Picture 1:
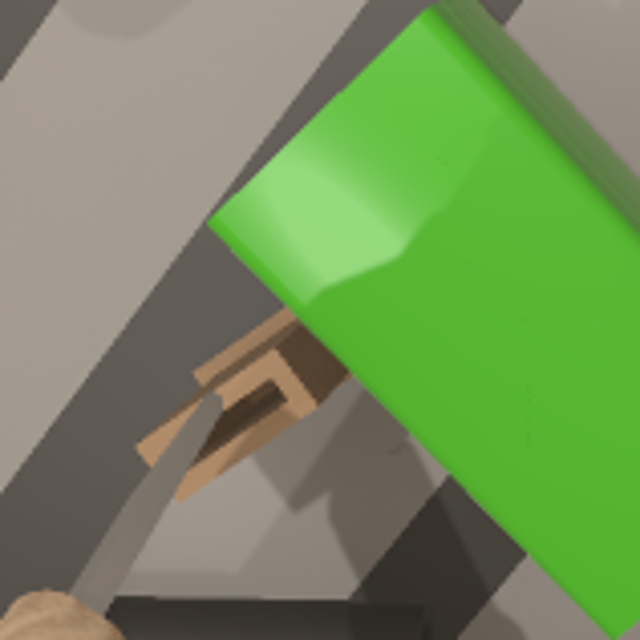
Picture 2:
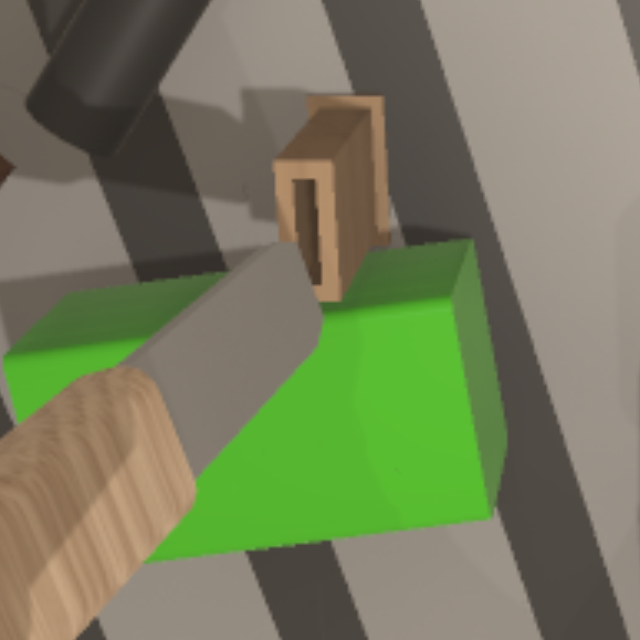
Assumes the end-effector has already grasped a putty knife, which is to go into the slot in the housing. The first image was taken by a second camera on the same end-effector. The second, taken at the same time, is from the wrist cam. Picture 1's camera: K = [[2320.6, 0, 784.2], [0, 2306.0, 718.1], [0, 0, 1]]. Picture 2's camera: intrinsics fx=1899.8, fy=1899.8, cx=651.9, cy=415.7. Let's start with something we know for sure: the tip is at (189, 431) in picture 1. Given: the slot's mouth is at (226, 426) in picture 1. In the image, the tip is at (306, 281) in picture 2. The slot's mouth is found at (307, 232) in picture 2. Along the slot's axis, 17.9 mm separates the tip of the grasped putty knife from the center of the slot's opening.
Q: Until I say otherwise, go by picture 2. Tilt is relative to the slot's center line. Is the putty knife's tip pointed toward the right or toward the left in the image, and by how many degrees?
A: Toward the right, 6°
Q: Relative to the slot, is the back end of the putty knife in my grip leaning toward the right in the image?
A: No
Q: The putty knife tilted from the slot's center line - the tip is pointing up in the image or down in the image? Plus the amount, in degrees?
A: down, 1°
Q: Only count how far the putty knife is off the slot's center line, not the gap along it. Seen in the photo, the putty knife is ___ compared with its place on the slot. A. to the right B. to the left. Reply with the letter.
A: A
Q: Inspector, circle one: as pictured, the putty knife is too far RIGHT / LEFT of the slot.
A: Right
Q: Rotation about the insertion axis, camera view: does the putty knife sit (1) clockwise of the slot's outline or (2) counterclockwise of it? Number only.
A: 2
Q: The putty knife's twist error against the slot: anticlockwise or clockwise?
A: The twist error is anticlockwise.
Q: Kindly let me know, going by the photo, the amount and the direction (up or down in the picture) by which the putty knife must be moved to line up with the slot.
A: Up, 2 mm
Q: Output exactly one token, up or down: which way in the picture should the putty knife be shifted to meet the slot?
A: up
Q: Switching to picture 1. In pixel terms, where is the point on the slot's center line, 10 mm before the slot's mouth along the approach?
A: (206, 446)
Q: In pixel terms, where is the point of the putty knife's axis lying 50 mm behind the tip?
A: (83, 605)
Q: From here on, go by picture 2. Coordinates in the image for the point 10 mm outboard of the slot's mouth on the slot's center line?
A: (295, 250)
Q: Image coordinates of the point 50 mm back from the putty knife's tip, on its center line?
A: (185, 395)
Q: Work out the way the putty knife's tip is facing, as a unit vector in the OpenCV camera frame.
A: [0.10, -0.32, 0.94]
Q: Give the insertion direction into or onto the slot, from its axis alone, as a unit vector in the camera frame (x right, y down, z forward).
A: [0.00, -0.34, 0.94]
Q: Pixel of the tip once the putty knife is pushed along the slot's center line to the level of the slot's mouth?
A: (327, 247)
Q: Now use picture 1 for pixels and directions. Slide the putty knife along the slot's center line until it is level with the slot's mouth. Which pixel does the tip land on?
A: (226, 397)
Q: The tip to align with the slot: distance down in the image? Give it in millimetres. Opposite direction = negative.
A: 4
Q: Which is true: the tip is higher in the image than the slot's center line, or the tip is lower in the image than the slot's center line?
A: higher
